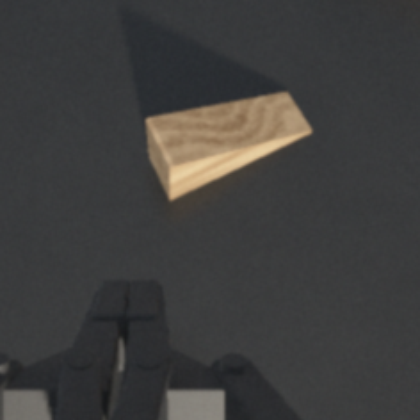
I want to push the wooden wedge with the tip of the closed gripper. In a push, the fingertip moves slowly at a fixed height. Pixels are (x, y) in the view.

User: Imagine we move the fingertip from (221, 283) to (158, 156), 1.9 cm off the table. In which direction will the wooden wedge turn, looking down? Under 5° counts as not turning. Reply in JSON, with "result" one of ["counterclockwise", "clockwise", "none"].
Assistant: {"result": "clockwise"}
